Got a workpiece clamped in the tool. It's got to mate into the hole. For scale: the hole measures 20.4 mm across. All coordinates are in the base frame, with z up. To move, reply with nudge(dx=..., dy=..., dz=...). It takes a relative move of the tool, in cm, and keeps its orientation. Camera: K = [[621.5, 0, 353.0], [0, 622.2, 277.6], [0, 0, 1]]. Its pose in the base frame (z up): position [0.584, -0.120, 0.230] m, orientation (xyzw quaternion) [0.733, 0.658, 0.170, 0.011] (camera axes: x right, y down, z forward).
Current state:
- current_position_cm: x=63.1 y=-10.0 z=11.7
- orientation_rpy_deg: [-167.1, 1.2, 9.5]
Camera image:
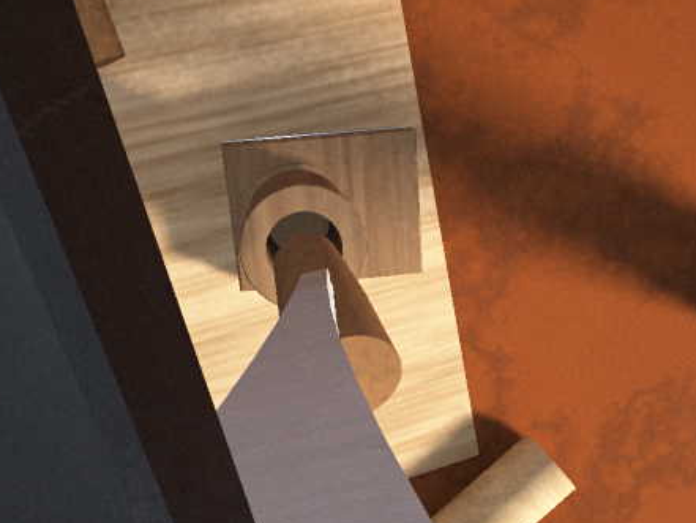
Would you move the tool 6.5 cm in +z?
nudge(dx=0.0, dy=0.0, dz=6.5)
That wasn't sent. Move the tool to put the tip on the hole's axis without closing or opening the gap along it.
nudge(dx=0.0, dy=0.0, dz=0.0)
